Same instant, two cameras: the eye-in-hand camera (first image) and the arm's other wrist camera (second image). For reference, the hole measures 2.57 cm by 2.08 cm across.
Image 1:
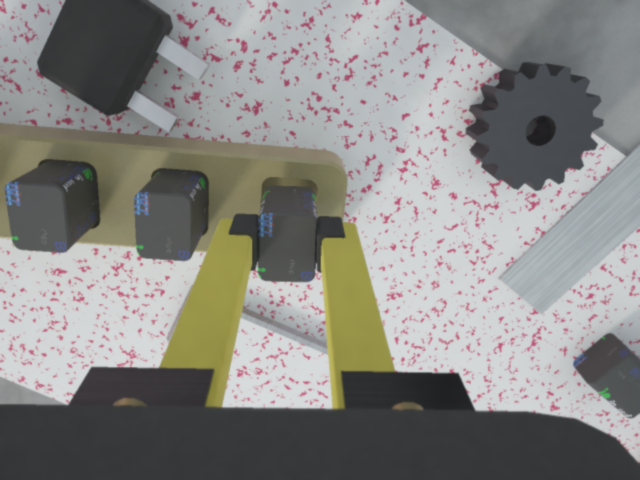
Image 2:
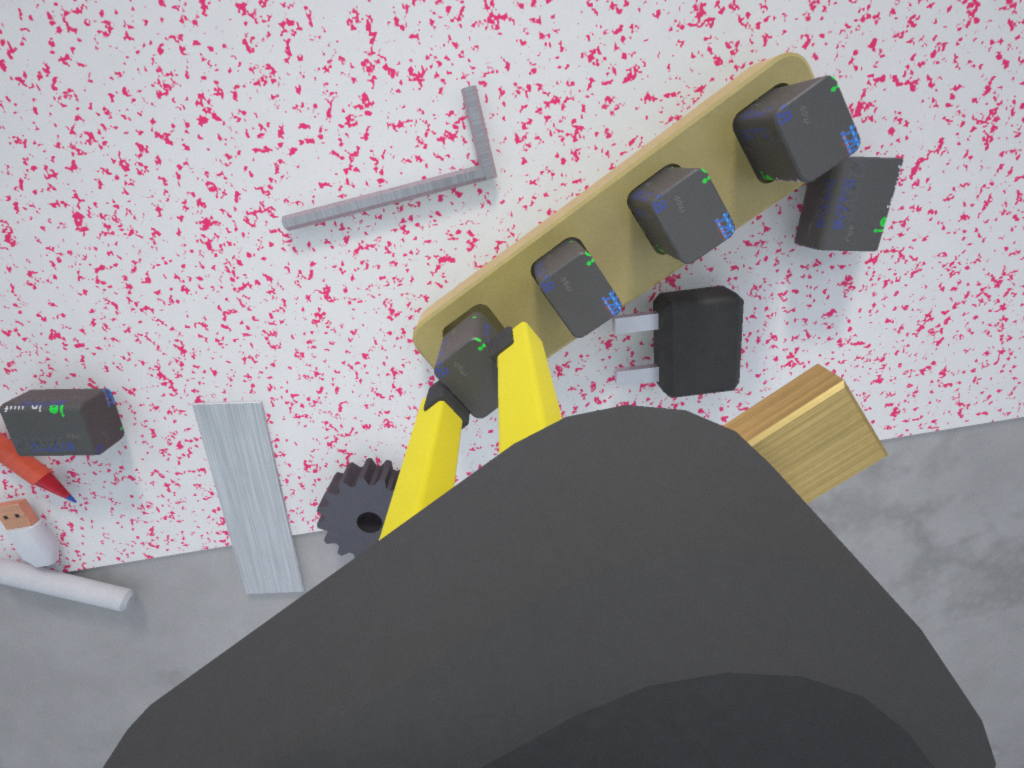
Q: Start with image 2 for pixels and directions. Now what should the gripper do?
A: Roll the gripped piece 3 deg clockwise, as seen from its rear end. Then push it straight in.

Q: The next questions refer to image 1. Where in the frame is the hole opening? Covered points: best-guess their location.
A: (288, 211)

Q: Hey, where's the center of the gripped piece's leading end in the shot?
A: (289, 216)

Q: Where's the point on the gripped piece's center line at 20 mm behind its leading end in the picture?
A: (287, 236)

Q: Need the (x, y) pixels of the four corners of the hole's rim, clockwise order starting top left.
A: (261, 175), (318, 180), (312, 245), (258, 241)

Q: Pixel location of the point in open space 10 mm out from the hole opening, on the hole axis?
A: (287, 220)

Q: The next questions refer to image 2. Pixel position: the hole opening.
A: (481, 343)

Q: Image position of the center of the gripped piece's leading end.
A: (479, 347)

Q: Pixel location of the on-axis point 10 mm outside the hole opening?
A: (480, 352)

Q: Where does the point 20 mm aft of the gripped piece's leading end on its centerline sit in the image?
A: (478, 367)

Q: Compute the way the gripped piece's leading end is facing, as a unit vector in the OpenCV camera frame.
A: [-0.03, -0.39, 0.92]

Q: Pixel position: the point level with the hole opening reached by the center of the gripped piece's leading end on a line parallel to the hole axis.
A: (479, 343)

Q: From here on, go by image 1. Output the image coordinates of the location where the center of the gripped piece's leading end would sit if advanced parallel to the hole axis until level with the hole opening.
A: (289, 211)

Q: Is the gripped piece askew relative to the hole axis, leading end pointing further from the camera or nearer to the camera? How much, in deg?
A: 0 deg

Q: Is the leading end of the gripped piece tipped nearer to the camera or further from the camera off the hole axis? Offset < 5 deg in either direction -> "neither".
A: neither

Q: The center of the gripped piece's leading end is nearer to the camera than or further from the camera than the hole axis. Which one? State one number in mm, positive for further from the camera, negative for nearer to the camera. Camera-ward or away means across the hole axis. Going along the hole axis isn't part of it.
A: 0.2
